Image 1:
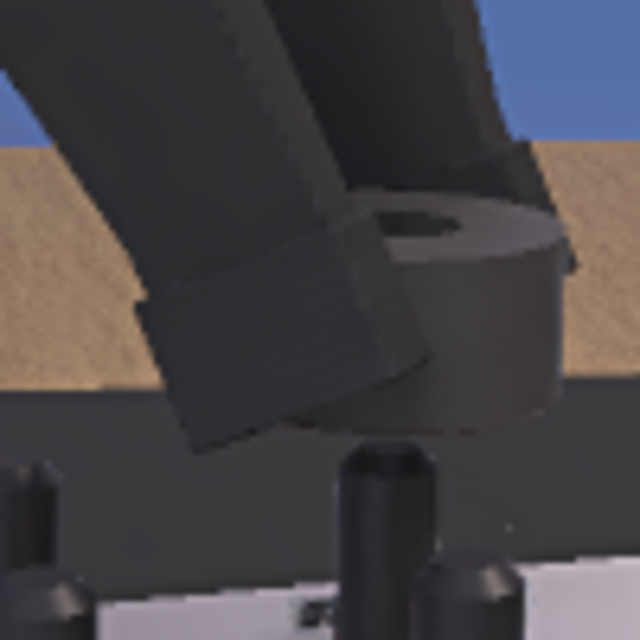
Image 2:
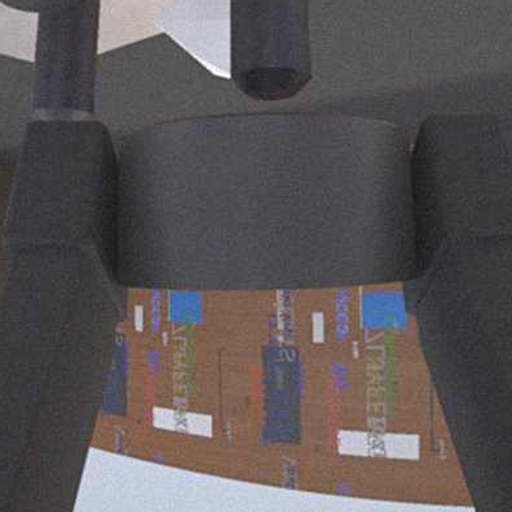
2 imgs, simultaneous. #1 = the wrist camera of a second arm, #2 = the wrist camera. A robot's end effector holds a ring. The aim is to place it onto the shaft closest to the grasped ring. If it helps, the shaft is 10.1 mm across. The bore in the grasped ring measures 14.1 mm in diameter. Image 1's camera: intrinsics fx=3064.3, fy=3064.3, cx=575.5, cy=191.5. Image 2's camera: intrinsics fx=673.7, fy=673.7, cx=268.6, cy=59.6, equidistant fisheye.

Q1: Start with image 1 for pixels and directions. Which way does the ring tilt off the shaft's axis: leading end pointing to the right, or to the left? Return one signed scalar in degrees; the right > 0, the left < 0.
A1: 0
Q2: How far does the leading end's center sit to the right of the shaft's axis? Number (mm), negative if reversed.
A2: -0.4
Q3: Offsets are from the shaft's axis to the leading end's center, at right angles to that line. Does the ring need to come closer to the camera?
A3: No.
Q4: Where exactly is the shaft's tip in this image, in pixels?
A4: [389, 445]
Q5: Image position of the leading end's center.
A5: [386, 389]
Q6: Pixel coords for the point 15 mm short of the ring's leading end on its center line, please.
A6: [390, 241]
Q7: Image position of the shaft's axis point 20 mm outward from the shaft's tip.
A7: [394, 249]
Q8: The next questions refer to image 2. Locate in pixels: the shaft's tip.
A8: [271, 94]
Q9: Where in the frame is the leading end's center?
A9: [263, 143]
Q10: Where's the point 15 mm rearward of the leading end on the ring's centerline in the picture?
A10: [266, 268]
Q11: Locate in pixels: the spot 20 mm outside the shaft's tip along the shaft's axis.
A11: [275, 259]
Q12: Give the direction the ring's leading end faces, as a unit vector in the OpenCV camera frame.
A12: [-0.02, -0.96, 0.29]
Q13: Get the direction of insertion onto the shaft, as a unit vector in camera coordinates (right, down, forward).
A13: [-0.02, -0.96, 0.29]
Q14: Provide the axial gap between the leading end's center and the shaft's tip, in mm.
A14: 6.0 mm
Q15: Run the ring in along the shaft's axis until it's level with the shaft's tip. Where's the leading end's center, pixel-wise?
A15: [262, 94]
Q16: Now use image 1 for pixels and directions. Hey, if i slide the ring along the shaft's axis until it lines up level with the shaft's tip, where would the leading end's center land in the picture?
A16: [385, 448]
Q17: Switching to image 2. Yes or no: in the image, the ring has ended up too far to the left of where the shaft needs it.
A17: Yes
